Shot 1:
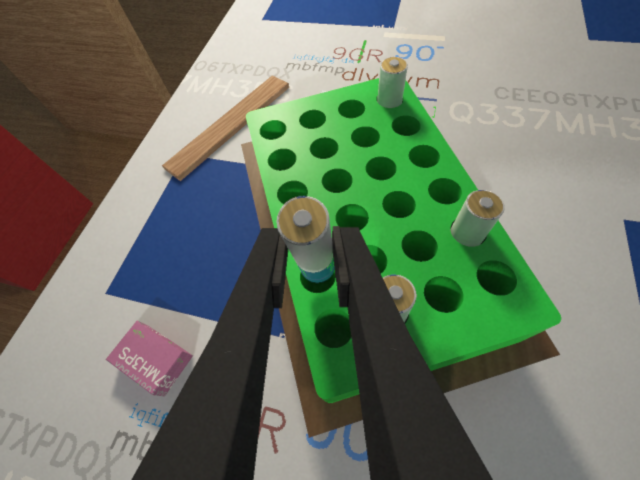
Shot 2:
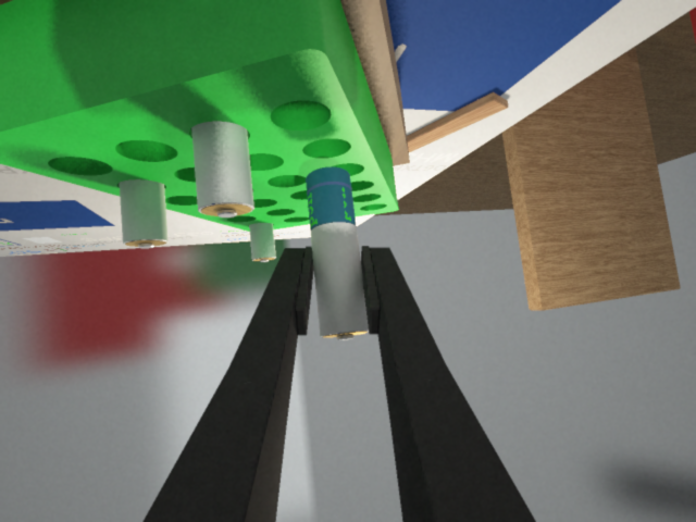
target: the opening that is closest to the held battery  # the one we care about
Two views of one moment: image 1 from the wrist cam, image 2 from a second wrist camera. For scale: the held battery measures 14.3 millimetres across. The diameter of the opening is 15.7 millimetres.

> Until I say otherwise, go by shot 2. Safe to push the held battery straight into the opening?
Not yet. Tilt the held battery's rear end 10° away from the camera, pivoting on its leading end. Move the held battery 1 mm right and 1 mm toward the camera. Then push it straight in.
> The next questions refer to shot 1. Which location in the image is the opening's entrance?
[317, 275]
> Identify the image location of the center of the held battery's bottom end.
[317, 265]
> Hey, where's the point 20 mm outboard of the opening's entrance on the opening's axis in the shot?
[313, 255]
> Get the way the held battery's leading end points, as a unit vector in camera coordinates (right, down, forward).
[0.07, 0.32, 0.95]
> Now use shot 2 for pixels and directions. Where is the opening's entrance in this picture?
[326, 149]
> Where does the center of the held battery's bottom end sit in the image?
[327, 177]
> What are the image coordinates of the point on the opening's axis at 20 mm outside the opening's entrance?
[333, 210]
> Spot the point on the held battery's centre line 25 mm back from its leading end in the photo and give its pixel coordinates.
[335, 251]
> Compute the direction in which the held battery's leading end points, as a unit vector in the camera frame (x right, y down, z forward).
[-0.11, -0.96, 0.25]
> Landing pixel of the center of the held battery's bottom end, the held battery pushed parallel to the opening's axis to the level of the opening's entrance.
[324, 150]
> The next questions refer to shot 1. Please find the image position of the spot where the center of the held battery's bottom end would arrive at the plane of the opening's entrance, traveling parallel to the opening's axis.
[319, 273]
